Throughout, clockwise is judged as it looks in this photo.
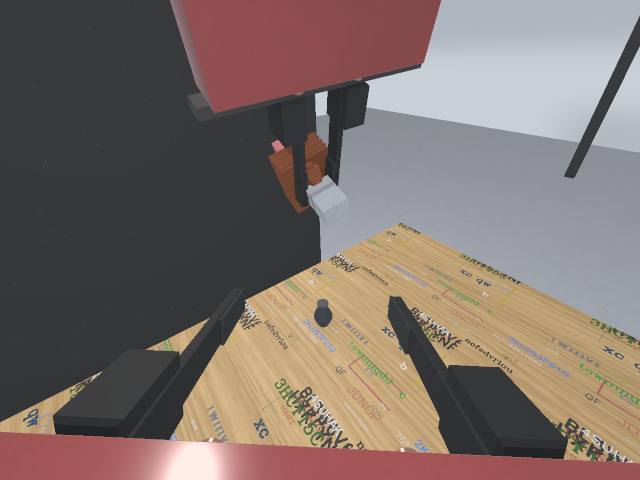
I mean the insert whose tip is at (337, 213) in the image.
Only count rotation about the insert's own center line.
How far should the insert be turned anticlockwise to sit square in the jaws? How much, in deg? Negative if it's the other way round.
-14
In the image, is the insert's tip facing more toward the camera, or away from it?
Toward
